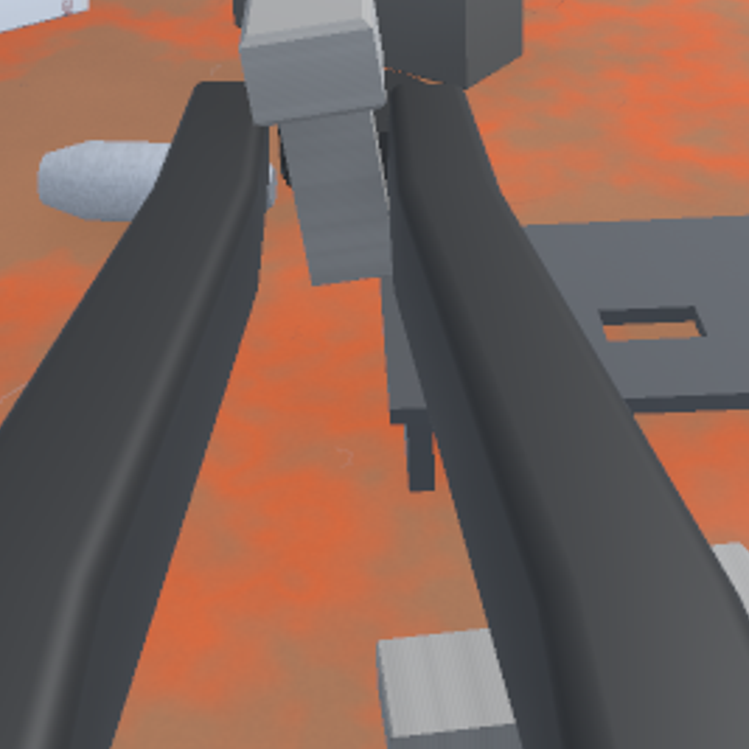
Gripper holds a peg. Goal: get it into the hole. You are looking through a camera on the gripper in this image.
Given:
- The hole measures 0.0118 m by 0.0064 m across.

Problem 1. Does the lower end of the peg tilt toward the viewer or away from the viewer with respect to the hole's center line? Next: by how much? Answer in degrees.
Away, 1°
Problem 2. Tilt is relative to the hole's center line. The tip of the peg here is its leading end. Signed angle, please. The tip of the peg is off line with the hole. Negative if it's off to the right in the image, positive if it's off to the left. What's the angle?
-7°
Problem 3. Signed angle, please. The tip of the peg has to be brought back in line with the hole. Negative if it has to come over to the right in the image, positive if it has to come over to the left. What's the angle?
7°
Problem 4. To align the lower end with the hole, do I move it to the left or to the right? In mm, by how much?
Right, 36.2 mm
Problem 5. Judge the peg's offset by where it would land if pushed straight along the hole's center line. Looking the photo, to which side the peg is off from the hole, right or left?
Left
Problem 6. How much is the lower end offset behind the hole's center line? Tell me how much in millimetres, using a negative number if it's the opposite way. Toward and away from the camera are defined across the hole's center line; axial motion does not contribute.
7.8
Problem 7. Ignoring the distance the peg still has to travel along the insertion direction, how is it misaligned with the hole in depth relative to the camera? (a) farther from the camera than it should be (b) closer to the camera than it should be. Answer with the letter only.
a
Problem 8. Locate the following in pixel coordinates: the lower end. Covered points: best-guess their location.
(355, 269)
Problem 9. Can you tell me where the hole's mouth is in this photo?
(651, 323)
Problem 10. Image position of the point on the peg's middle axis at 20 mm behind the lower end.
(328, 129)
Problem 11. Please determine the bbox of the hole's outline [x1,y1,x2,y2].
[597, 306, 707, 341]
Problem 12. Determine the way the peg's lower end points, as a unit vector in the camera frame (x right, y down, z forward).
[0.16, 0.91, 0.37]
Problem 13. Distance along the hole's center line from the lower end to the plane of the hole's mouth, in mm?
2.0 mm
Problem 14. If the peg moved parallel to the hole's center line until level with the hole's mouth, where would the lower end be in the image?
(356, 283)
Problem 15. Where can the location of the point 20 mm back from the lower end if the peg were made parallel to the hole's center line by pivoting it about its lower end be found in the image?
(349, 127)
